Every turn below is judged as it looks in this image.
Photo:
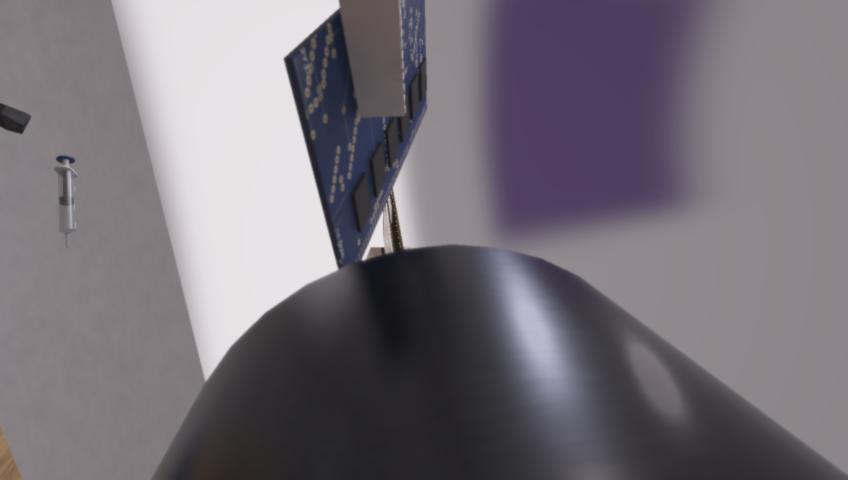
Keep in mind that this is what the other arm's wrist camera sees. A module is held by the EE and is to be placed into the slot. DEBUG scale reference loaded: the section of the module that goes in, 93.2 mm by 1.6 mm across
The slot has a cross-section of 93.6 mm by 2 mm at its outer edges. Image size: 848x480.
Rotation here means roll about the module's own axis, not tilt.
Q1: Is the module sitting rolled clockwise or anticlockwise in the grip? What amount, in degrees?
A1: 14° clockwise
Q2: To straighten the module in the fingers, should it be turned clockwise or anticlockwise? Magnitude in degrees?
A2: 14° anticlockwise
